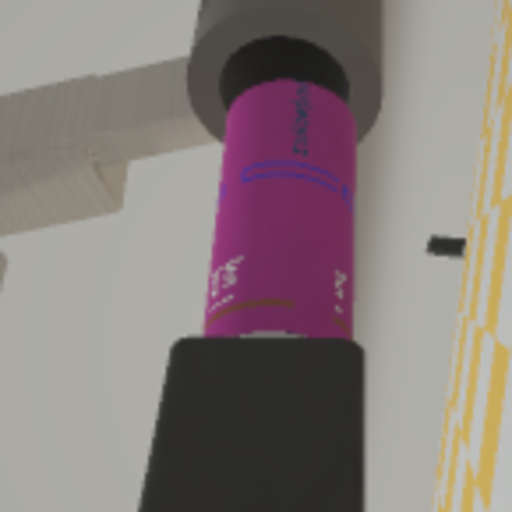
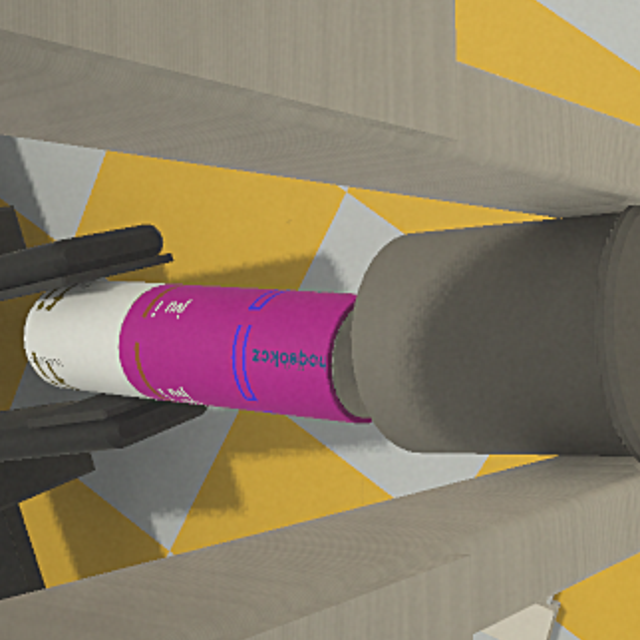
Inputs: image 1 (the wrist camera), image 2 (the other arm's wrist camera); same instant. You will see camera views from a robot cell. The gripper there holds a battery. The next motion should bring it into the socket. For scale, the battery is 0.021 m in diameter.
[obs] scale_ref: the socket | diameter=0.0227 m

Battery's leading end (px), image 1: (292, 127)
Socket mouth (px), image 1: (285, 92)
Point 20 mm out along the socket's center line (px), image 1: (277, 173)
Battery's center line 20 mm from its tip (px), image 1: (285, 225)
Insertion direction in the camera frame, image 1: [0.00, -0.80, 0.60]
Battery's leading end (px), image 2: (371, 359)
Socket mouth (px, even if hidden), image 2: (424, 342)
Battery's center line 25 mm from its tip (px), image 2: (254, 349)
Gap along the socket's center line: 12.6 mm
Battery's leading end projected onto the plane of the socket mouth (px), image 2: (435, 357)
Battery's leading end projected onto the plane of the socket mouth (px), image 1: (296, 78)
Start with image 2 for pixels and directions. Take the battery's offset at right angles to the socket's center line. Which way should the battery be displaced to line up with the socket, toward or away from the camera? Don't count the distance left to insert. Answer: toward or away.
toward
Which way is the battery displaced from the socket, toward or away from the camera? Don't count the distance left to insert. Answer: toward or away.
away
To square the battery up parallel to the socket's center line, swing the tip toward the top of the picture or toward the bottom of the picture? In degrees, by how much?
6° up
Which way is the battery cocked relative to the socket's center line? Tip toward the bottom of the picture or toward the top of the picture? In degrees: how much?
6° down
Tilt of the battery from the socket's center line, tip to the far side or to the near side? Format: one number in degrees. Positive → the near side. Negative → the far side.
-1
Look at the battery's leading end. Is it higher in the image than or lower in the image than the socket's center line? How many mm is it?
2.4 mm lower
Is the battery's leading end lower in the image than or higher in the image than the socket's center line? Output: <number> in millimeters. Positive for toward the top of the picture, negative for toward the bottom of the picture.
-2.4
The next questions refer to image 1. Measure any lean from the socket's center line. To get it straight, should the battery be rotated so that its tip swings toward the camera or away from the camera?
Away from the camera
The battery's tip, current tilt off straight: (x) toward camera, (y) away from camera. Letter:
x
